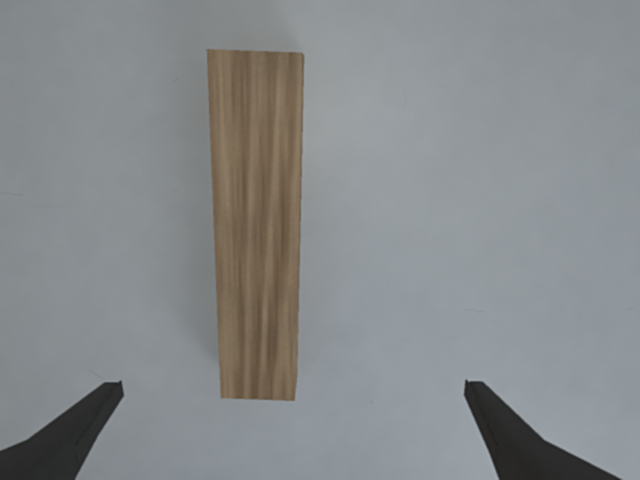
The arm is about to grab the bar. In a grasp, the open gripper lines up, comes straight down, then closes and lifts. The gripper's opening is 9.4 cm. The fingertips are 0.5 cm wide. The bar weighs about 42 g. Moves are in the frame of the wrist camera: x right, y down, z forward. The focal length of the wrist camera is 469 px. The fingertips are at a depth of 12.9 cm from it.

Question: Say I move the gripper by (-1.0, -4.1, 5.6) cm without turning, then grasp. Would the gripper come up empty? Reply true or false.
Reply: false
